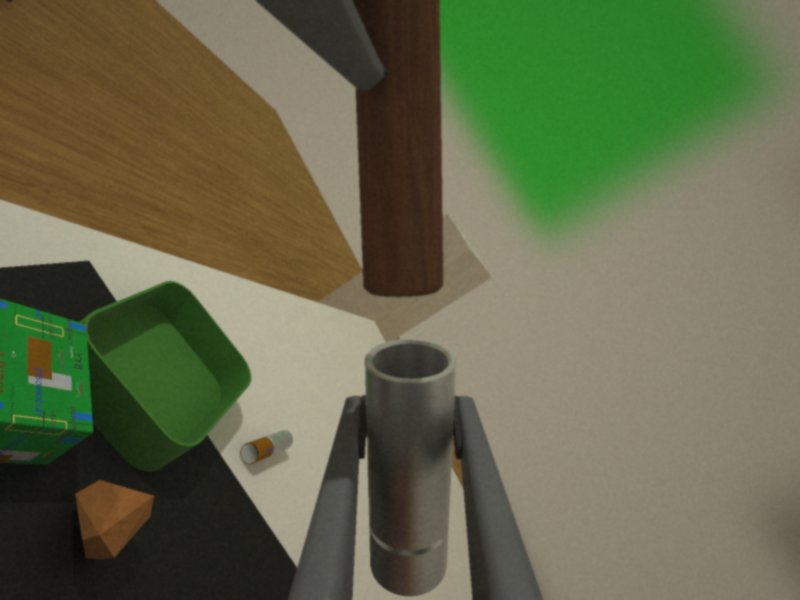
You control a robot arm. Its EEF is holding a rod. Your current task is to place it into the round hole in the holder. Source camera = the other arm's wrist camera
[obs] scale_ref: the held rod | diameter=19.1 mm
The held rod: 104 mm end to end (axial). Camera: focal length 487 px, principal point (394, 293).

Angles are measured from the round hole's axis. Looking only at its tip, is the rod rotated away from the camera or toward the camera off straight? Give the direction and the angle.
Toward the camera, 11°

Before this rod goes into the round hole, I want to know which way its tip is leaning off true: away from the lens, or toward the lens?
Toward the lens

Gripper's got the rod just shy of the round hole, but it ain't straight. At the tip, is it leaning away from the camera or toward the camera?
Toward

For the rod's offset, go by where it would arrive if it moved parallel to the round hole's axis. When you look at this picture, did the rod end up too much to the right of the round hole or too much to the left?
left

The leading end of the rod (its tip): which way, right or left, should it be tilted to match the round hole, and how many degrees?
Left, 2°

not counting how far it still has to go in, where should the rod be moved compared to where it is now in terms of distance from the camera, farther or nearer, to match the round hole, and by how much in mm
farther, 2.9 mm

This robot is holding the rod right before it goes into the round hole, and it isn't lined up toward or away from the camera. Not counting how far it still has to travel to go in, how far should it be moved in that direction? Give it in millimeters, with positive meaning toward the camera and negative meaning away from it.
-2.9 mm
